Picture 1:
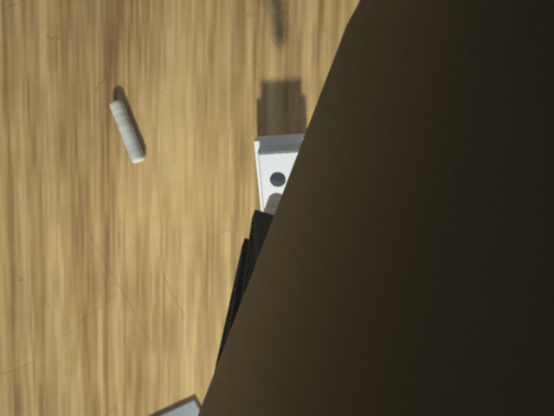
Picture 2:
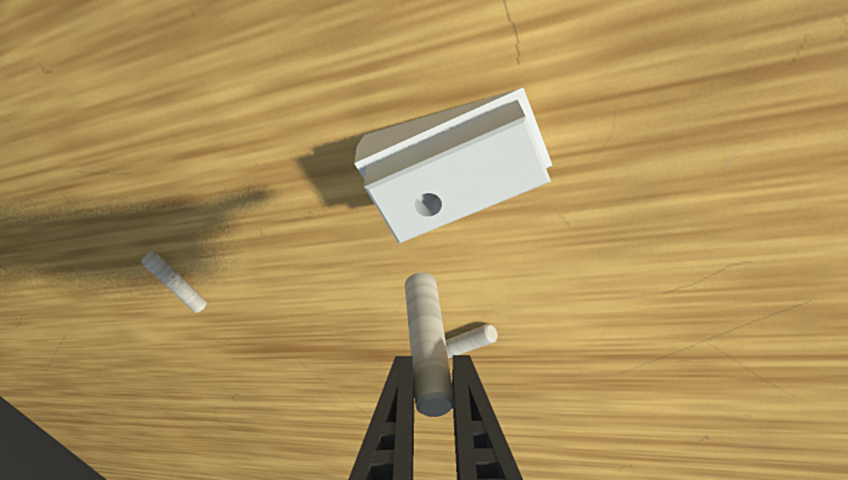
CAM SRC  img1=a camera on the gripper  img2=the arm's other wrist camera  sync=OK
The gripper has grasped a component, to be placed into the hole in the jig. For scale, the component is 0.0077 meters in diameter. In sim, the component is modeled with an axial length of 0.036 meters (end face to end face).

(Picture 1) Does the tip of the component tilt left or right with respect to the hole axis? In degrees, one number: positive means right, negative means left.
5

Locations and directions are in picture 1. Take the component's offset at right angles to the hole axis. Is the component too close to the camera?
Yes.

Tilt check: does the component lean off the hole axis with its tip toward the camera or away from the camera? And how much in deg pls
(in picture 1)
Toward, 2°
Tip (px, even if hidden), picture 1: (277, 200)
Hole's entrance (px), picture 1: (277, 179)
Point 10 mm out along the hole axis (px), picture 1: (277, 186)
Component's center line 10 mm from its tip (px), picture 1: (274, 211)
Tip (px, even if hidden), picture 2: (420, 282)
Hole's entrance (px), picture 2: (428, 204)
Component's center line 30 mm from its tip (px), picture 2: (432, 382)
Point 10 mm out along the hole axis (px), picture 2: (430, 223)
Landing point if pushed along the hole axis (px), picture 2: (415, 205)
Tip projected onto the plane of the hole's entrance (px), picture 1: (279, 172)

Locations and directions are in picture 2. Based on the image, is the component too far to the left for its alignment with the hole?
Yes

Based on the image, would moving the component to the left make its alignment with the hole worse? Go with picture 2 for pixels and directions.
Yes

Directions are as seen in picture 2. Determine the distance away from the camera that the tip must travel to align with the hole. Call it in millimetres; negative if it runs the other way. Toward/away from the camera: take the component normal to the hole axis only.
0
